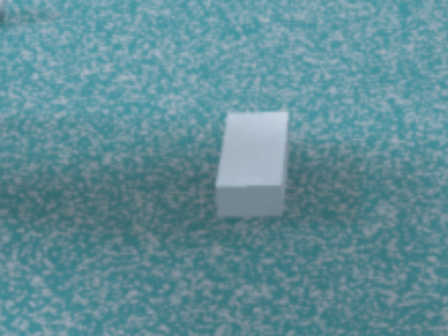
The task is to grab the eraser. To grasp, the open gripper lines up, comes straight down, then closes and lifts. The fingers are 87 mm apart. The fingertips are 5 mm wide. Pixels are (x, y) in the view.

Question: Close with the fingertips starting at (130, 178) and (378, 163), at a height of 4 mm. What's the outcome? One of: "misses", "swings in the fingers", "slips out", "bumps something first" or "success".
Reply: success
